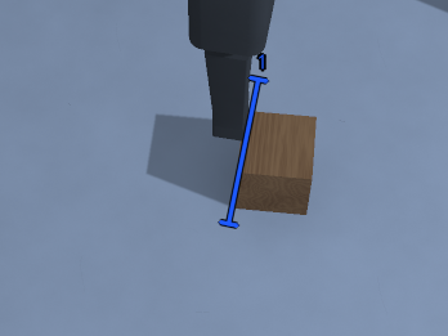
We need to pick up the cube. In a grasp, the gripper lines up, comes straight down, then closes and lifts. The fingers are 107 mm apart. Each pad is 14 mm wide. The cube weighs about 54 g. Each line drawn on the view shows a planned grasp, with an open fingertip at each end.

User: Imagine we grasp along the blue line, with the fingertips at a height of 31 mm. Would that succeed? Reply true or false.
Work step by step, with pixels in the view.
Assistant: Open fingertips: [228, 223] and [258, 79]
Way in: clear.
The fingers overlap it by 14 mm from their tips.
Width at the pads: 44 mm
Once gripped, the pads press on it head-on.
Weight: about 54 g
Center of mass: [275, 163], 20 mm horizontally from the middle of where it's gripped
The pads can hold that.
Answer: true
